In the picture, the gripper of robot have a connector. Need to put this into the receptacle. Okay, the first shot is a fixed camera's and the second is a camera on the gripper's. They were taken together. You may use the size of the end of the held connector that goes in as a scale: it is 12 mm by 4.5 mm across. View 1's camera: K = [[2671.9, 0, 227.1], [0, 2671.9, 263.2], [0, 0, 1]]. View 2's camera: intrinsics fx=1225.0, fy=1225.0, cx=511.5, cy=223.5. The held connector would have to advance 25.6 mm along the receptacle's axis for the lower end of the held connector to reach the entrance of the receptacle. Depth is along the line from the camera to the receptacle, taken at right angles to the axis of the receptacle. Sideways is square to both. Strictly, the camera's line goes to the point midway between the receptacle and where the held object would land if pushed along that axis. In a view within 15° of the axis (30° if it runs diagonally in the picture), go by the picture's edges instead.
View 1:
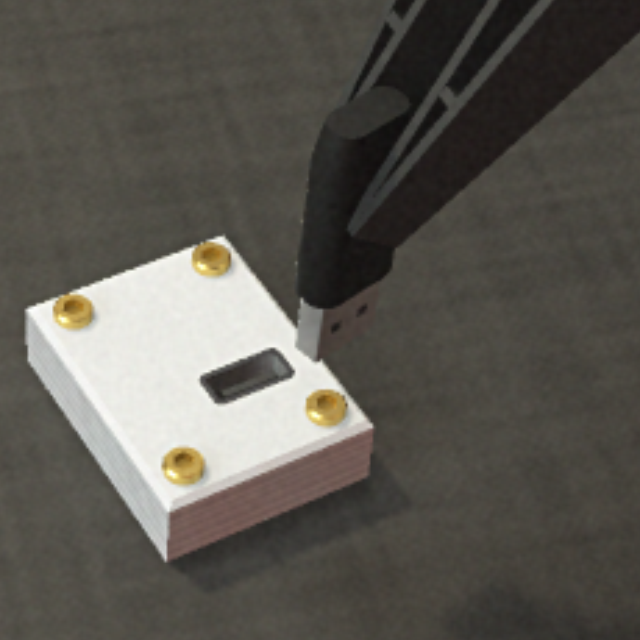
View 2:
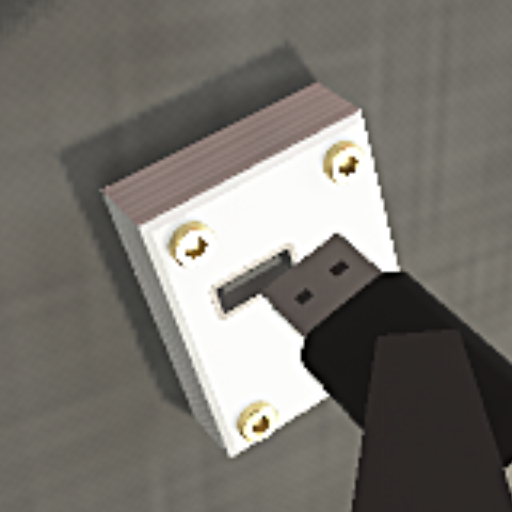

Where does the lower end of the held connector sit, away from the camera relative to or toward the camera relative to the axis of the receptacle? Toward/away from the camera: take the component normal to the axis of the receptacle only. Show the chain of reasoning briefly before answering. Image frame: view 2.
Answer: View 2: leading end at [305, 271], receptacle at [256, 280]
View 1: leading end at [333, 337], receptacle at [247, 376]
Let g be the gap along the axis, d the offset away from view 2's camera, and s the offset downward in view 2
s ≈ -5.2 mm
In view 2 it looks 3.6 mm out along the axis: 0.67 g + 0.74 d + 0.02 s = 3.6
In view 1 it looks 12.2 mm across the axis (right is positive): -0.84 d + 0.55 s = 12.2
Solving: g = 25.3 mm, d = -17.9 mm
=> toward
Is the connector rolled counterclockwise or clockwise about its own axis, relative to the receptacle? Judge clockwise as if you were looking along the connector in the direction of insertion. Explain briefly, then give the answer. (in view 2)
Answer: Across its leading end, its midline runs from [266, 302] to [344, 241]
Matched to the receptacle, that would run from [263, 295] to [347, 249]
So it's rolled about 13° counterclockwise
=> counterclockwise
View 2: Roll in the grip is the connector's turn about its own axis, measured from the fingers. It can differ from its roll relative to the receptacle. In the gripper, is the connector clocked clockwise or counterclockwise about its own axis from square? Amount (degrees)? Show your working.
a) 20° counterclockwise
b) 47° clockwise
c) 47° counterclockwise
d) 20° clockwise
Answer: Across its leading end, its midline runs from [266, 302] to [344, 241]
Square in the fingers, that would run from [261, 290] to [348, 253]
So it's rolled about 20° counterclockwise
=> a
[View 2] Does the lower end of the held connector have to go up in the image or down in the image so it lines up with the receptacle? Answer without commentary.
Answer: down
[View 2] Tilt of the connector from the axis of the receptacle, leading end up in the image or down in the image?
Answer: up
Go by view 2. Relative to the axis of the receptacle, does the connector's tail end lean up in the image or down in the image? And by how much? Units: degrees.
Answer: down, 2°
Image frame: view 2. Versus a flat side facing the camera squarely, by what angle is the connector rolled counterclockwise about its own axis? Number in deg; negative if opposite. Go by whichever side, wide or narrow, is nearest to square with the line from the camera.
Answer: -9
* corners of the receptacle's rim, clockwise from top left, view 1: [204, 379], [273, 352], [289, 373], [220, 400]
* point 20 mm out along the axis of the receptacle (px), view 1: [253, 287]
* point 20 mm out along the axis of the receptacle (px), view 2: [329, 347]
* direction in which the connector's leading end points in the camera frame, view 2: [-0.60, -0.45, 0.66]
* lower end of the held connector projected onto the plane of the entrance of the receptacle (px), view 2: [207, 187]
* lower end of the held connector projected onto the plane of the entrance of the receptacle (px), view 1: [321, 451]
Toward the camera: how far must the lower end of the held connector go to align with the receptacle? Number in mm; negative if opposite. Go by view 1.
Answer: -13.9
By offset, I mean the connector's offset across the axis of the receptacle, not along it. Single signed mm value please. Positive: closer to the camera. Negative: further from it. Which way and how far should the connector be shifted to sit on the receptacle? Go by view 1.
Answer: -13.9
